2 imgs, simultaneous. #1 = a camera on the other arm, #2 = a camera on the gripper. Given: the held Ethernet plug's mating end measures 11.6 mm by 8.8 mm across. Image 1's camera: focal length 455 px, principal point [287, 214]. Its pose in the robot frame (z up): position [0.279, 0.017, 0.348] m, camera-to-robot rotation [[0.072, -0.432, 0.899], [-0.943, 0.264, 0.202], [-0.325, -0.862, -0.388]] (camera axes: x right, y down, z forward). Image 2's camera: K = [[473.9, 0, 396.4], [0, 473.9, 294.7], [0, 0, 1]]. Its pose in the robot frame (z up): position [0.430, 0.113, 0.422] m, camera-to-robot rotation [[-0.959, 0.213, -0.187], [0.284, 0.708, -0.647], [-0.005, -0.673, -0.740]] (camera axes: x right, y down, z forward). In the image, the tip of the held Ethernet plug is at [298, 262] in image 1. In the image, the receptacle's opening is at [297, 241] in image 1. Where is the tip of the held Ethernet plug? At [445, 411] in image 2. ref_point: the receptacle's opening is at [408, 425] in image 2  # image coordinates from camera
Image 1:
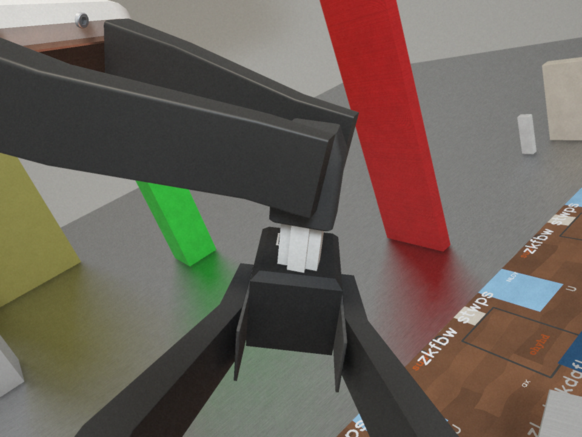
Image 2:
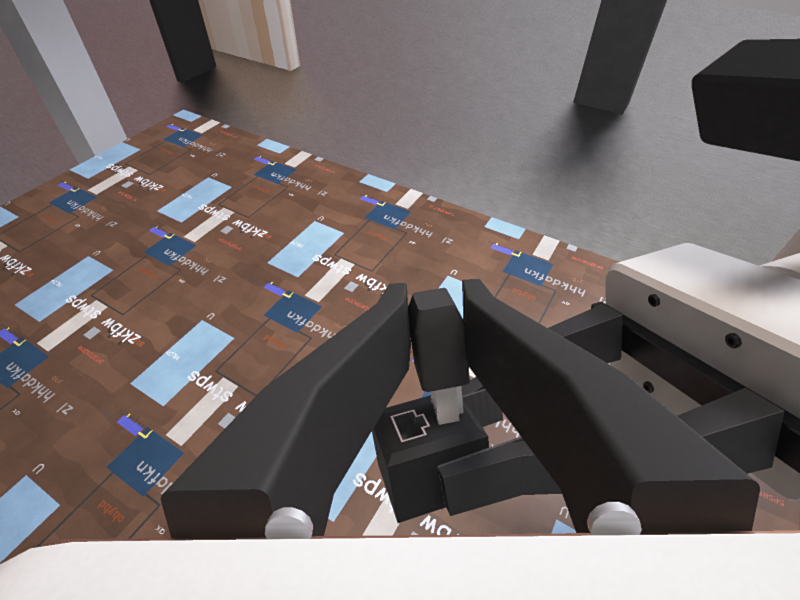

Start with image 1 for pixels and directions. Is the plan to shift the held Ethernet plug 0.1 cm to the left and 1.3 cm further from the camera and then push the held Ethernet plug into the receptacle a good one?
Not yet. Twist the held Ethernet plug 8.4 deg anticlockwise, as seen from its tail end. Then make that move, and push it straight in.
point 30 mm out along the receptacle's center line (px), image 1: [307, 151]
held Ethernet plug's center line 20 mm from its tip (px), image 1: [305, 200]
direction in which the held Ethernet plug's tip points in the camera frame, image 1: [-0.09, 0.90, 0.43]
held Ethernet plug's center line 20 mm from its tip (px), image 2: [439, 359]
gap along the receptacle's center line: 0.0 cm
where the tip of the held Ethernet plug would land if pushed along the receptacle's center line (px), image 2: [445, 412]
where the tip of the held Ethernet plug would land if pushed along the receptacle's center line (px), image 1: [298, 262]

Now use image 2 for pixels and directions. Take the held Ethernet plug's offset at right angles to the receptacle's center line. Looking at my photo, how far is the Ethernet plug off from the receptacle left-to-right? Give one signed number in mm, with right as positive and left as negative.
+12 mm

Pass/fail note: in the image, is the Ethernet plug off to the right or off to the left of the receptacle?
Off to the right
